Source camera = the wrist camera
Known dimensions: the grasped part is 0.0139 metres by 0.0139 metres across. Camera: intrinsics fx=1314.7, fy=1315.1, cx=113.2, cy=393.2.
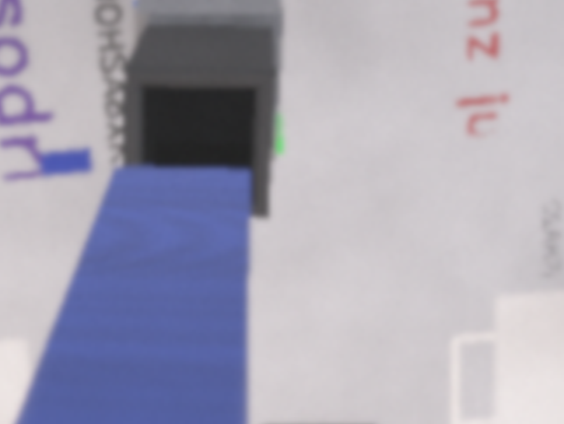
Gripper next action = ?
It's lined up and straight, so guide it straight in.
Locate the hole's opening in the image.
x=197, y=144
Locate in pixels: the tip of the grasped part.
x=181, y=231
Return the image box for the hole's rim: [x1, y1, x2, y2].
[141, 87, 256, 200]
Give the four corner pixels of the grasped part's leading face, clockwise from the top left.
x=121, y=170, x=244, y=173, x=239, y=291, x=120, y=287
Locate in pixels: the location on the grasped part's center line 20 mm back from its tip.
x=170, y=296
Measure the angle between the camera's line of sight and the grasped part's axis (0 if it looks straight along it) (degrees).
17
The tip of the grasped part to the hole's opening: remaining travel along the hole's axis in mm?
Can't tell exactly from nearly end-on: probably 35 to 53 mm. A side view would settle it.
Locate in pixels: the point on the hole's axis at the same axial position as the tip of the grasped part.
x=182, y=231
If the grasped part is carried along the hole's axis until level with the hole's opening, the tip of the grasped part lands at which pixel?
x=196, y=145
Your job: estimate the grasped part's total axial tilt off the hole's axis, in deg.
0
